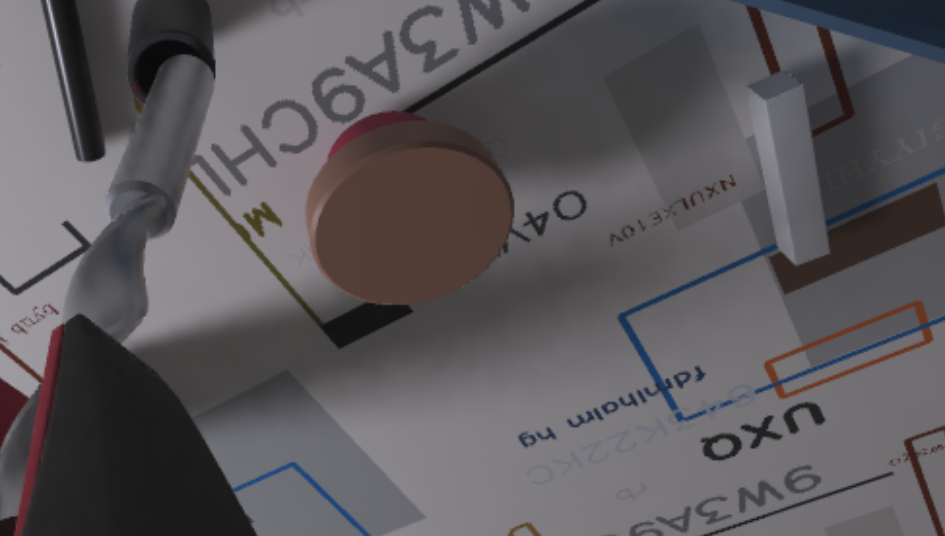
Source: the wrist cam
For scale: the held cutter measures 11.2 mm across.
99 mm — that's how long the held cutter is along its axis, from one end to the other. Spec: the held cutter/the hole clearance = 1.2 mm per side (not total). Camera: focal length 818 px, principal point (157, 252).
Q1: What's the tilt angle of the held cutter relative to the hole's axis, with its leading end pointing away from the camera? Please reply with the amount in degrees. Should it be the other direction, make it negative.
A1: -3
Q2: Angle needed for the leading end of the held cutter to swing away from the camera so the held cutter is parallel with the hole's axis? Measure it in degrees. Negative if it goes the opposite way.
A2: 3
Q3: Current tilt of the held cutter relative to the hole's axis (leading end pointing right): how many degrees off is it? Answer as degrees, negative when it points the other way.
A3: 10
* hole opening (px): (170, 73)
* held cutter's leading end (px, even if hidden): (186, 79)
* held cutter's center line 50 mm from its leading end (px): (130, 237)
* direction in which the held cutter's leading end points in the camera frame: [0.19, -0.62, 0.76]
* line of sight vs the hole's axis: 24°
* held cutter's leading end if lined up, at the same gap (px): (170, 79)
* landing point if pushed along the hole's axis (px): (186, 73)
